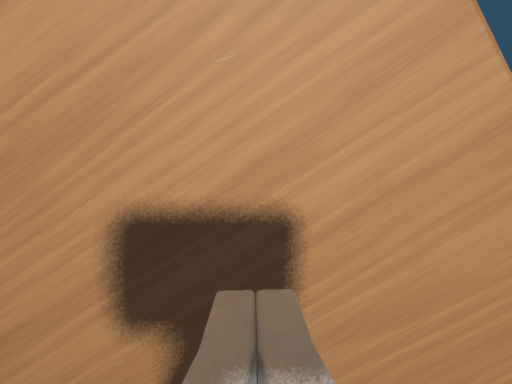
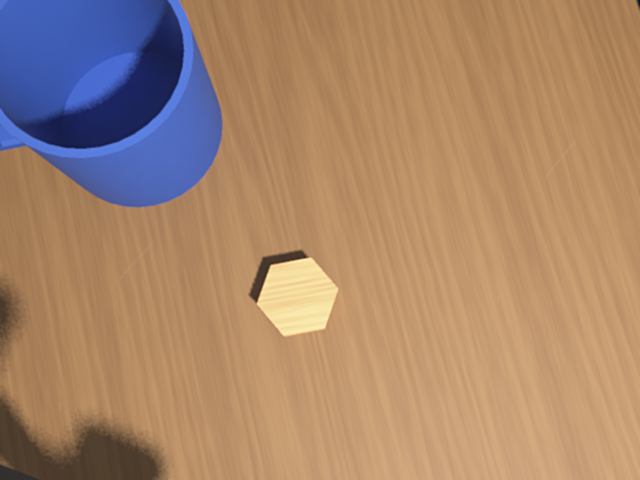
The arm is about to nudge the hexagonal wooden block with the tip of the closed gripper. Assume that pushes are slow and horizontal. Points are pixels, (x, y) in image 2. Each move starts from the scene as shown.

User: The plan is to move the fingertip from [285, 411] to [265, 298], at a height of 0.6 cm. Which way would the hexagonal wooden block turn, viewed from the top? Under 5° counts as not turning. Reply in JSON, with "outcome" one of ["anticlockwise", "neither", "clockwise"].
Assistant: {"outcome": "clockwise"}

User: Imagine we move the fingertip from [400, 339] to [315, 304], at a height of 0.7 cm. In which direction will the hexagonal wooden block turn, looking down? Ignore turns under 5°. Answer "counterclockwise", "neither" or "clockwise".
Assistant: neither

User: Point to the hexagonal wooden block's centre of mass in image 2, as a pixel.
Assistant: [298, 297]

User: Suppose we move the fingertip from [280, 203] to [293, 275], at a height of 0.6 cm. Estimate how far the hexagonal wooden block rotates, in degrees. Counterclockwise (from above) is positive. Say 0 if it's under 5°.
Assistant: 0

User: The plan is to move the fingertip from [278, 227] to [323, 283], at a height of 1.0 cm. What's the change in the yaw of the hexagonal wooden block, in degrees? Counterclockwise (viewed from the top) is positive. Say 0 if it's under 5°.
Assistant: -36

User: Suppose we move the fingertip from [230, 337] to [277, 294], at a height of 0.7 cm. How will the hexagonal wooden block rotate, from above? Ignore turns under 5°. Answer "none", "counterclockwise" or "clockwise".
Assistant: clockwise

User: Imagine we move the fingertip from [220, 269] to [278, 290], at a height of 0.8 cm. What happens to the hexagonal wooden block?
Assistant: It slides along with almost no turn.

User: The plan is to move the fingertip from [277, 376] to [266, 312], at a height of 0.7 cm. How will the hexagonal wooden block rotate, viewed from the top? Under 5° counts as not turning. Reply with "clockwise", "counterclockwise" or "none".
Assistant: clockwise
